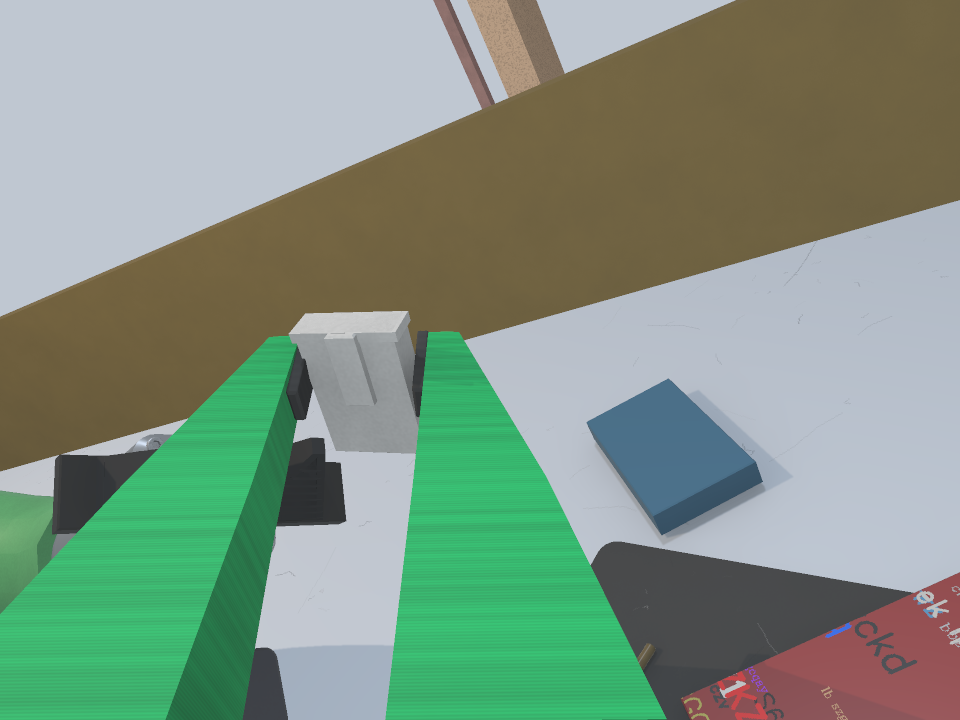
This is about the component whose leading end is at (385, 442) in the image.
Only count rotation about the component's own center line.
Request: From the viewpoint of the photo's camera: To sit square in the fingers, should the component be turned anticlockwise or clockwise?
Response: Anticlockwise
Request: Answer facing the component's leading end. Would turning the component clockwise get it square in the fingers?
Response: Yes
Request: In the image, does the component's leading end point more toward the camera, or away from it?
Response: Away
